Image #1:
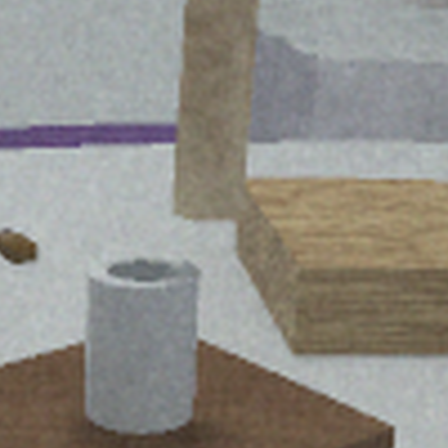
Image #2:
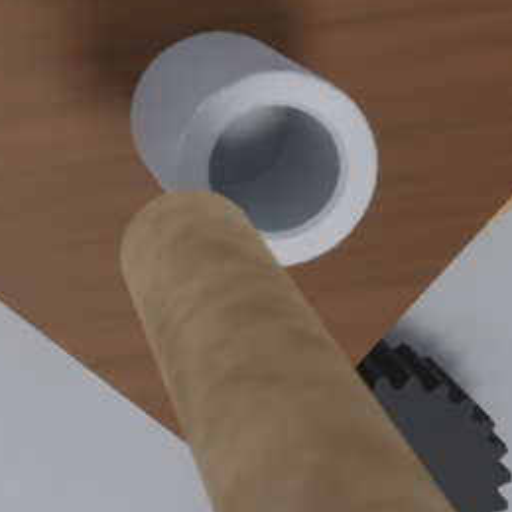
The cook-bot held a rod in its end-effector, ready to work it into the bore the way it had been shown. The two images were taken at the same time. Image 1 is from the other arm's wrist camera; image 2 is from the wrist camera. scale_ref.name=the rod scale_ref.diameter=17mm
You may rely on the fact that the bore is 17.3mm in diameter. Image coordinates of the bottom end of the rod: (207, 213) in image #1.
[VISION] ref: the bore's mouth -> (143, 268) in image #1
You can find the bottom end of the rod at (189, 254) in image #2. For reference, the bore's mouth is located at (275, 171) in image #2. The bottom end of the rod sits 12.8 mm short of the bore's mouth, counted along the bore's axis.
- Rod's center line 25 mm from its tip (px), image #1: (214, 110)
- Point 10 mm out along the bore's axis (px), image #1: (144, 228)
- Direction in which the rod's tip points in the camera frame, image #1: [-0.07, 0.89, 0.45]
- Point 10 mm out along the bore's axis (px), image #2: (296, 189)
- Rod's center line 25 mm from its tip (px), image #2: (231, 333)
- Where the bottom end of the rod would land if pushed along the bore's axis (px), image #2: (170, 225)
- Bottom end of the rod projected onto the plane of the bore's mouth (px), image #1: (204, 264)
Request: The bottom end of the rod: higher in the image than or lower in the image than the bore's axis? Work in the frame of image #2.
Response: Lower
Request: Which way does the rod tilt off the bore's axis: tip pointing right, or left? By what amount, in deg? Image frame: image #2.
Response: 1° right
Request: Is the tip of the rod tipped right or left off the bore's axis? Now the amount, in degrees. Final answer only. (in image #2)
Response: 1° right
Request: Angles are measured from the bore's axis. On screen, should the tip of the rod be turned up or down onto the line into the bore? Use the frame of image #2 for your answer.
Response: down
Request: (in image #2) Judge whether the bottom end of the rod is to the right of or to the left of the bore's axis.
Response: Left
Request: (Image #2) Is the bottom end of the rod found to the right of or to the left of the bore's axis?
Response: Left
